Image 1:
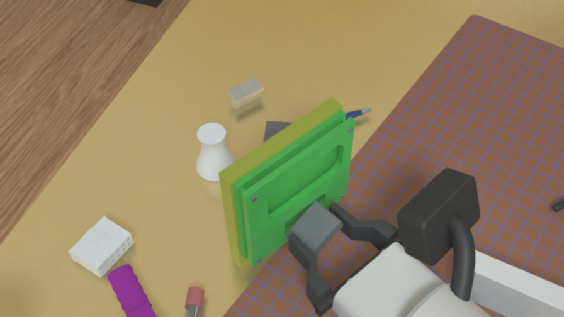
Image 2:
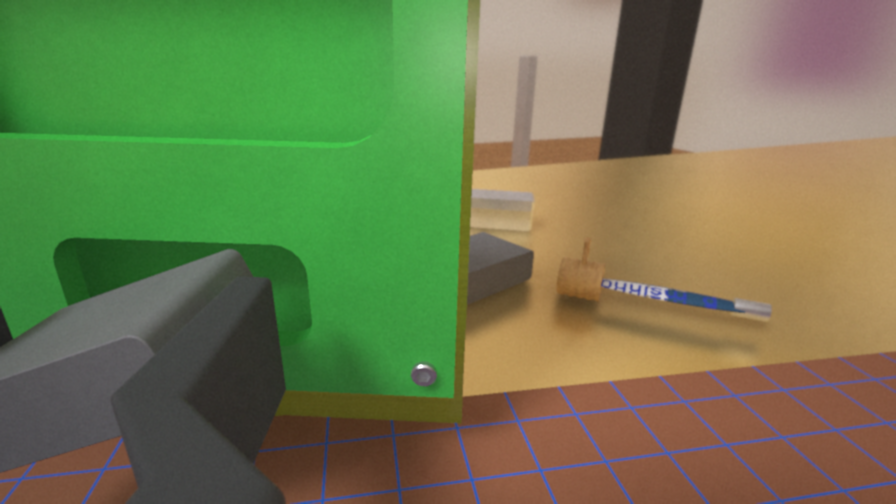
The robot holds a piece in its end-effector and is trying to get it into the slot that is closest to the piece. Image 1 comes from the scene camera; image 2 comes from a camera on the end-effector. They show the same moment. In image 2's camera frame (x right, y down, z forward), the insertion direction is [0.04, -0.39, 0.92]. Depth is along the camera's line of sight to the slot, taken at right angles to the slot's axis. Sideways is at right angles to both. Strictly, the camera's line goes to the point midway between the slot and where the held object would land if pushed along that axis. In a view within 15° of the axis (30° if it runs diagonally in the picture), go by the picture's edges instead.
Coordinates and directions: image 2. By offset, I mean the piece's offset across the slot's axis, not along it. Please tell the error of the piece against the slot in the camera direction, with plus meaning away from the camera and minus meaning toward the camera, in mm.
+4.9 mm

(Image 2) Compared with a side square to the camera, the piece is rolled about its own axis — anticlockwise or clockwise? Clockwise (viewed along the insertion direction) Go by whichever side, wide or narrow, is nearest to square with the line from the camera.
clockwise

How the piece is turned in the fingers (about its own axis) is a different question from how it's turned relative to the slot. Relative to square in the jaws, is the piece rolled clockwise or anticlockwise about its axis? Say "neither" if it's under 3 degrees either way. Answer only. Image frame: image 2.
anticlockwise

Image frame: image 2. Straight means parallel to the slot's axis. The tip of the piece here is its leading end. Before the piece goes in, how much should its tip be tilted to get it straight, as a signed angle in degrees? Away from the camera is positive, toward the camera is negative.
-2°

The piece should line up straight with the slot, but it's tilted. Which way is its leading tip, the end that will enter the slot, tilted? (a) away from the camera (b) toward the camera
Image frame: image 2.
a

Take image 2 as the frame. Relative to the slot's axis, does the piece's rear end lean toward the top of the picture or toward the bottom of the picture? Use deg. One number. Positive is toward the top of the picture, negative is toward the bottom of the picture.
-1

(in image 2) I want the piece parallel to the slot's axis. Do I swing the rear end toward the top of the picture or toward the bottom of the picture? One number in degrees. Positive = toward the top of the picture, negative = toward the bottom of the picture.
1

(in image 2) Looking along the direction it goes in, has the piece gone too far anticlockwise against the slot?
Yes

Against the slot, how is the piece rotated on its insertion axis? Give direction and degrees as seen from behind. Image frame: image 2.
Anticlockwise 21°

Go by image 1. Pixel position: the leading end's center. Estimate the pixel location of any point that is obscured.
(302, 219)

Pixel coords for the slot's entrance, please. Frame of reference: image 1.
(305, 214)

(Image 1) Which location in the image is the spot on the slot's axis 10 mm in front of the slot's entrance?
(314, 222)

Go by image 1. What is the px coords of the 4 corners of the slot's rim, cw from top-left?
(284, 223), (326, 191), (324, 205), (284, 236)

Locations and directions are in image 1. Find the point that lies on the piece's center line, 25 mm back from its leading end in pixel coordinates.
(325, 239)

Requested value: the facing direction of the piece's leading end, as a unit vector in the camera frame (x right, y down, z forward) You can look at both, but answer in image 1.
[-0.69, -0.56, 0.46]

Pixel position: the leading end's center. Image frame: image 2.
(162, 309)

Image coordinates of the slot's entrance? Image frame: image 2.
(184, 293)

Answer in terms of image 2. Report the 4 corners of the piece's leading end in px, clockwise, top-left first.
(53, 311), (236, 245), (271, 307), (96, 366)

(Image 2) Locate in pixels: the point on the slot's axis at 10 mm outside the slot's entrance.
(148, 323)

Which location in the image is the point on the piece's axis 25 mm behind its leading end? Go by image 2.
(48, 408)

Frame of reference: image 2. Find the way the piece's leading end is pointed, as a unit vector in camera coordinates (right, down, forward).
[0.00, -0.39, 0.92]

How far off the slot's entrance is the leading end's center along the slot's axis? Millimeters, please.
0.9 mm

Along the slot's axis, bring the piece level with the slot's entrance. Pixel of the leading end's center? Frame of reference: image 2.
(165, 307)

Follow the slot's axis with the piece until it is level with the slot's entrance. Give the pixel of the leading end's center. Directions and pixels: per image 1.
(301, 218)

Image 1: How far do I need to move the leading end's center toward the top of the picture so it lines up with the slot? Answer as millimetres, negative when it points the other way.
4.8

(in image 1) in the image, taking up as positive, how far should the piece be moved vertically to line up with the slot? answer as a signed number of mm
+4.8 mm
